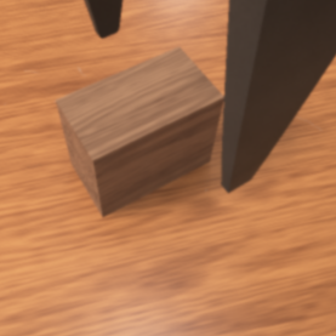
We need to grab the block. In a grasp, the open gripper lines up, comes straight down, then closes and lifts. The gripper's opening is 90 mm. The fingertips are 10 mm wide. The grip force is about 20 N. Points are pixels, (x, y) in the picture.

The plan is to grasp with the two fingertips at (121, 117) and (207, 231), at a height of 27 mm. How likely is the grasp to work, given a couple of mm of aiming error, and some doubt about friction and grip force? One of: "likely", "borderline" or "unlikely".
borderline
